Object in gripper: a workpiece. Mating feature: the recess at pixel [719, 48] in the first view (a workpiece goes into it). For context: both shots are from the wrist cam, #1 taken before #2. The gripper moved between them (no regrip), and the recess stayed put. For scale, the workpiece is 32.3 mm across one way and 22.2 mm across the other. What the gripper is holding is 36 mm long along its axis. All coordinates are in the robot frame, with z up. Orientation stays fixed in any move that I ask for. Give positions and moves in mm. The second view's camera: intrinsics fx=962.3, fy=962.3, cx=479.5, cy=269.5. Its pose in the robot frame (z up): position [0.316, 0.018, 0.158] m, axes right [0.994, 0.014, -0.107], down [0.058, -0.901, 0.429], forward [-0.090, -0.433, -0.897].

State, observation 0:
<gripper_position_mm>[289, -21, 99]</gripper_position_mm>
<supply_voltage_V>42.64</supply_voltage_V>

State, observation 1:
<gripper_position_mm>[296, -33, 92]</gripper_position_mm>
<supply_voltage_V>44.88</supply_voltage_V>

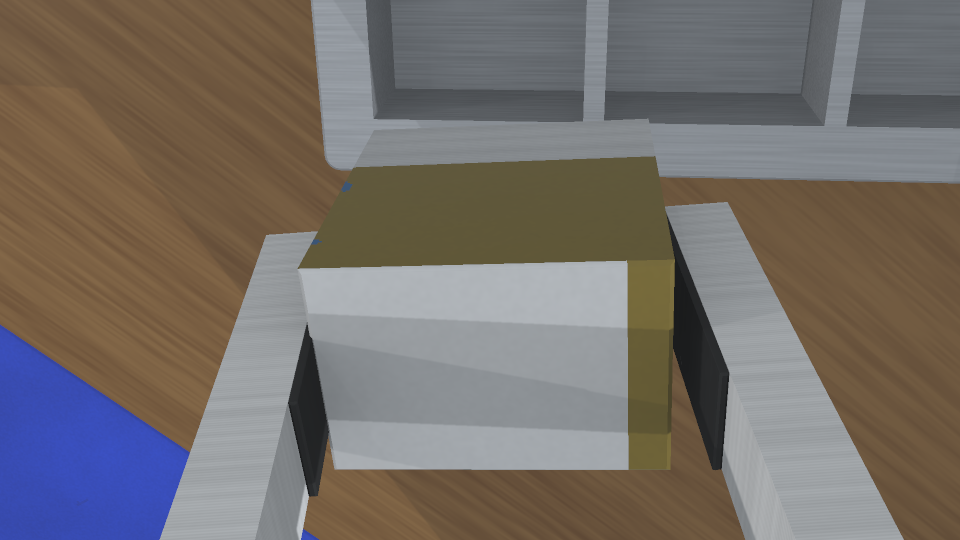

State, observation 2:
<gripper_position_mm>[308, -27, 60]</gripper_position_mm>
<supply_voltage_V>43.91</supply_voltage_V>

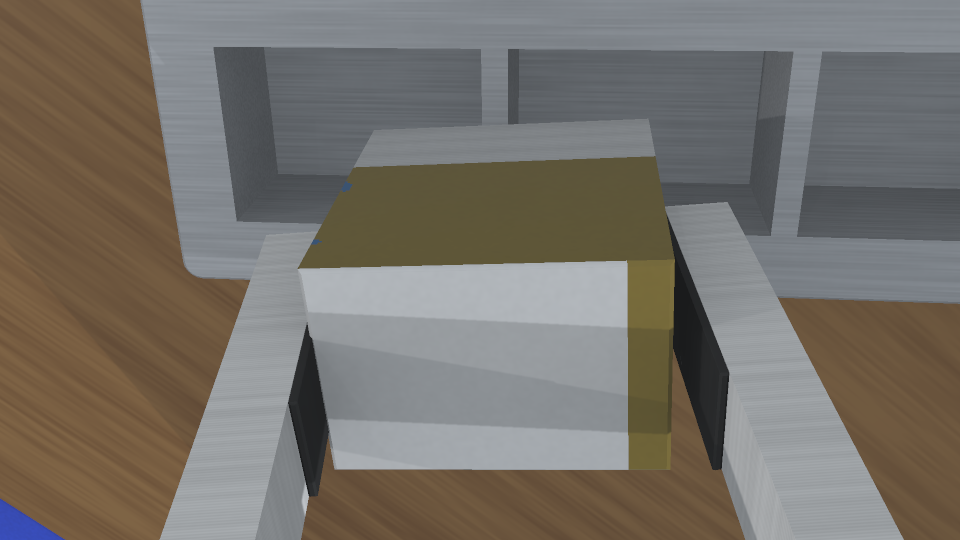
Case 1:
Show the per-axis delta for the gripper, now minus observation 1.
[12, 6, -32]
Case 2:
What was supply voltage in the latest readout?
43.91 V
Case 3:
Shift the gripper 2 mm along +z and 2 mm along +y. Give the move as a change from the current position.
[0, 2, 2]
